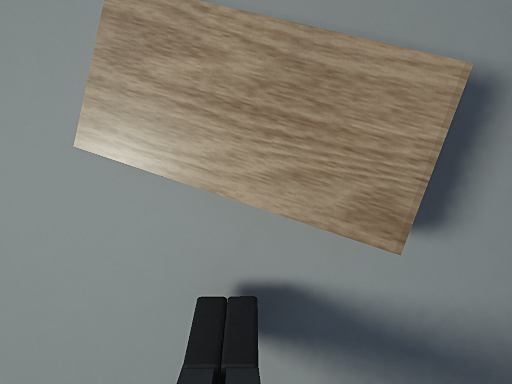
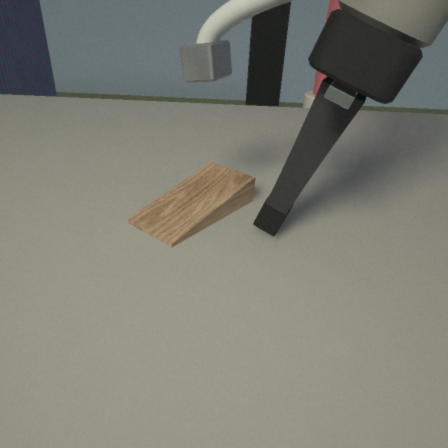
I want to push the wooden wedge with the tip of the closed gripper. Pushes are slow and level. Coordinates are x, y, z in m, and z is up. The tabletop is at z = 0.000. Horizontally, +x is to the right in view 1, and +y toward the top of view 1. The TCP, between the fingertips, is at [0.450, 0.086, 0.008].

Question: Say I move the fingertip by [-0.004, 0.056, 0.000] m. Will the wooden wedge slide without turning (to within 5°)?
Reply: No.
